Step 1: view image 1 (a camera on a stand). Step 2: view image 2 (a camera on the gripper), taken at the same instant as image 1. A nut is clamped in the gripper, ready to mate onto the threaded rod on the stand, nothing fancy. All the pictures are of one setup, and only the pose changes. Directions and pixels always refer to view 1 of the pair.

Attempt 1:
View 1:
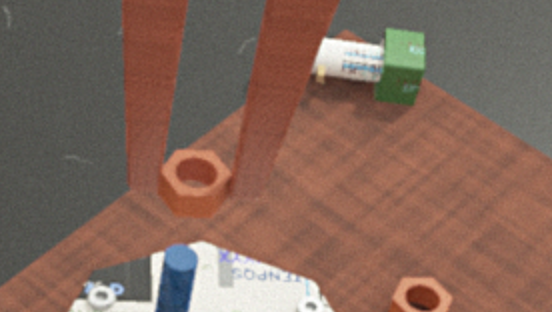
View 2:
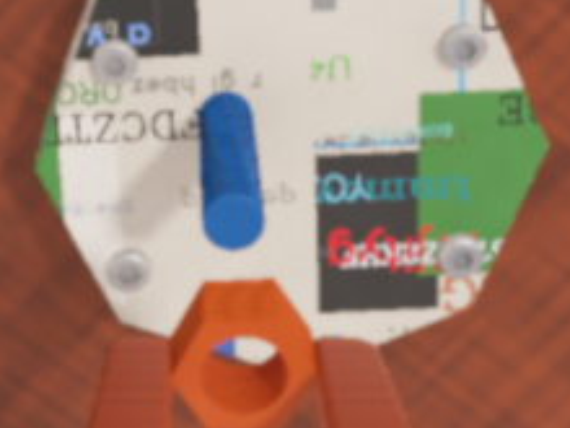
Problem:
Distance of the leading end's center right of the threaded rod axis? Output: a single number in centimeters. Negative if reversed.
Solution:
0.00
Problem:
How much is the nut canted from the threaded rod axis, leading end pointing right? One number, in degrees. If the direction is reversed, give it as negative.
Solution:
0
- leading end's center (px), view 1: (192, 195)
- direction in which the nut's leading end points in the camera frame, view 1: [-0.07, 0.62, 0.79]

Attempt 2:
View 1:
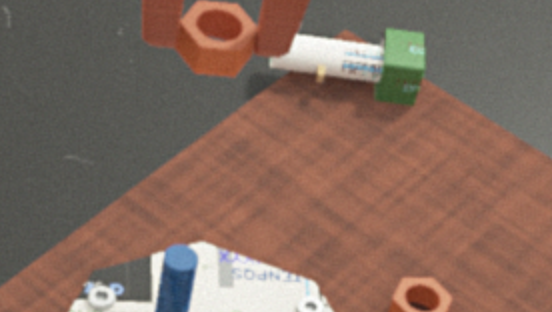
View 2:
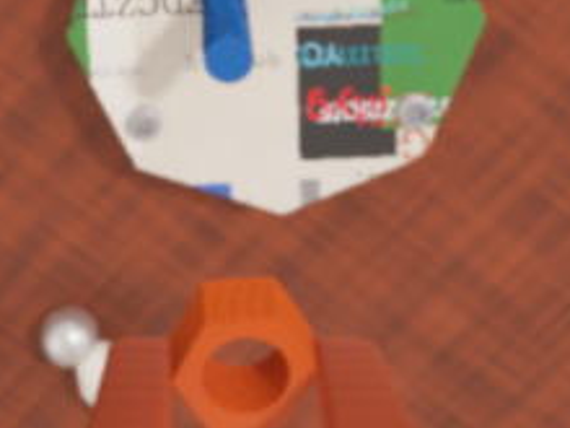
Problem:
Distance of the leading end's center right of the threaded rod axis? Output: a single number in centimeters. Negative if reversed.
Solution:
-0.09
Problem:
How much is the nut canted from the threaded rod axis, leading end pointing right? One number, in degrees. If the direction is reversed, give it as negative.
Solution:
-3
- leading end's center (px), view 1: (212, 52)
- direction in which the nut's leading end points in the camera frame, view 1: [-0.12, 0.61, 0.78]

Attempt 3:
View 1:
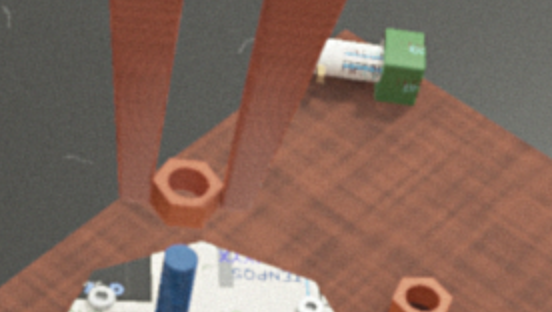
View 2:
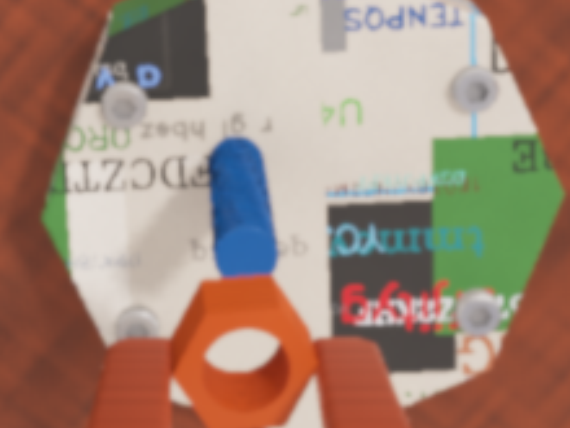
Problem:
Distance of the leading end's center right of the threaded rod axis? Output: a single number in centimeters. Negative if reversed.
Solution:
-0.16
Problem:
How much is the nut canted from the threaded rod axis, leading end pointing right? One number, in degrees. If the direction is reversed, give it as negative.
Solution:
-3
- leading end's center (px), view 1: (182, 205)
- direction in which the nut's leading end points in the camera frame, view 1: [-0.13, 0.61, 0.78]
